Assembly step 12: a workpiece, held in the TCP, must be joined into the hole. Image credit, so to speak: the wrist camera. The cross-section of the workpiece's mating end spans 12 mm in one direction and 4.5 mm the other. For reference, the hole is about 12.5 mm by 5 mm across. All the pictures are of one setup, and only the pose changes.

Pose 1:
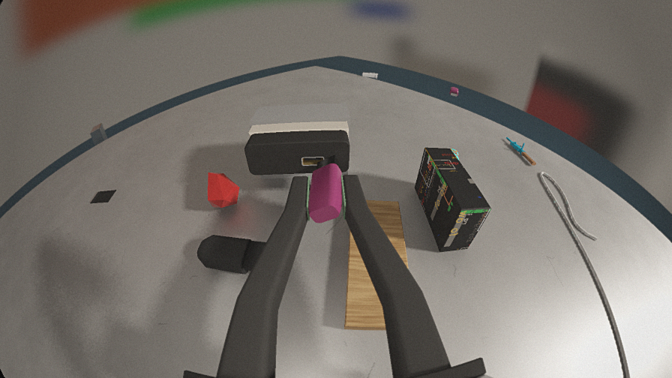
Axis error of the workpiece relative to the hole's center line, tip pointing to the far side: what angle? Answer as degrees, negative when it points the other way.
0
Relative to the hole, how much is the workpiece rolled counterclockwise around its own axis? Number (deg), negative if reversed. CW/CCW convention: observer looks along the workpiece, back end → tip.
+28

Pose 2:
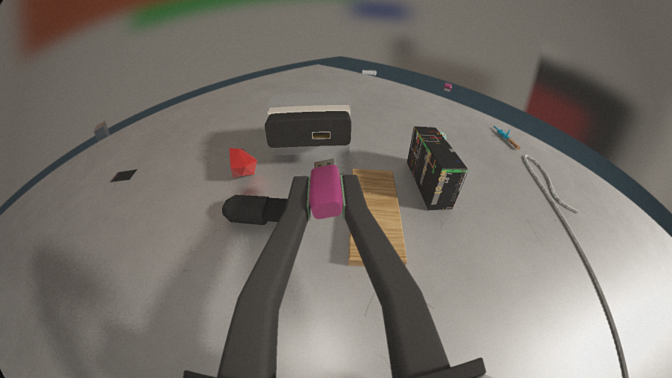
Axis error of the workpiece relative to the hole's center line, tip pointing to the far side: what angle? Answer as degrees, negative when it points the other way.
+5
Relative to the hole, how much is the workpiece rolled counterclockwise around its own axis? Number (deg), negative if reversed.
+12

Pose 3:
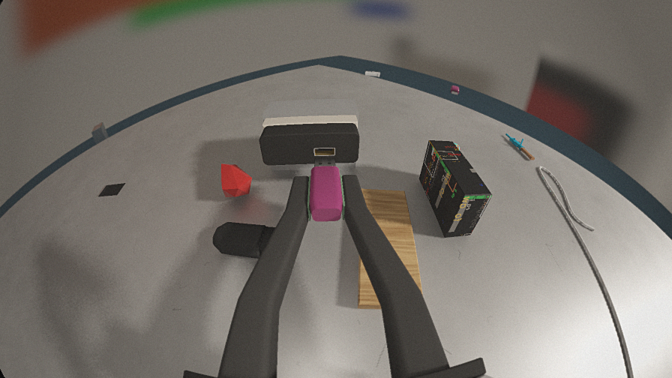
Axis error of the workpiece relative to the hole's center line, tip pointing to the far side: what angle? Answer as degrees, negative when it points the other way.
0
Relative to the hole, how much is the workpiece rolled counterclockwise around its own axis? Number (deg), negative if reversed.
0

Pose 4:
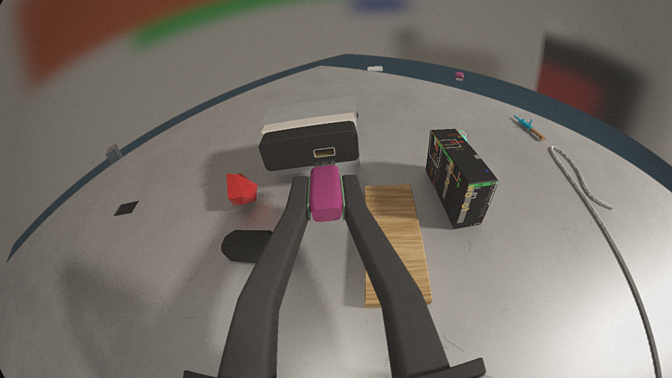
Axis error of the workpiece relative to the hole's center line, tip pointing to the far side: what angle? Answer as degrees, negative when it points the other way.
0
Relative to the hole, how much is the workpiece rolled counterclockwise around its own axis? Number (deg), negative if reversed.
0

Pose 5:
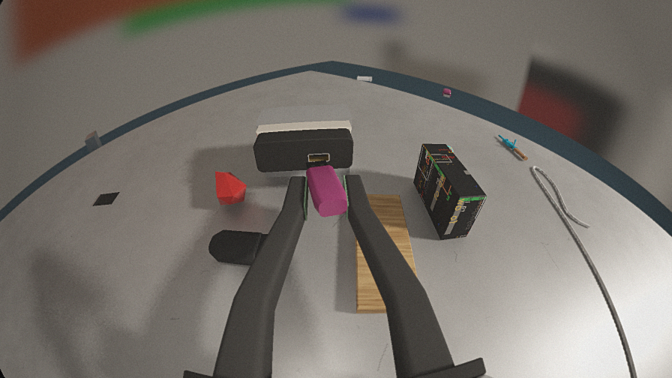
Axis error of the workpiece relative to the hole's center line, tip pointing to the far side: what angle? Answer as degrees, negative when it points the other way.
+6
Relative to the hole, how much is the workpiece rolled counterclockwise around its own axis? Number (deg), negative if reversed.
0

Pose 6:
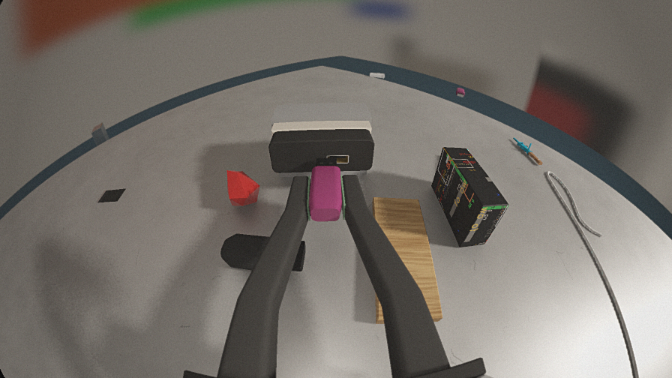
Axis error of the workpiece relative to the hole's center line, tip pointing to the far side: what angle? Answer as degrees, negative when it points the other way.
0
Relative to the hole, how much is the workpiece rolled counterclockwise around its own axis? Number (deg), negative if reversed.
0
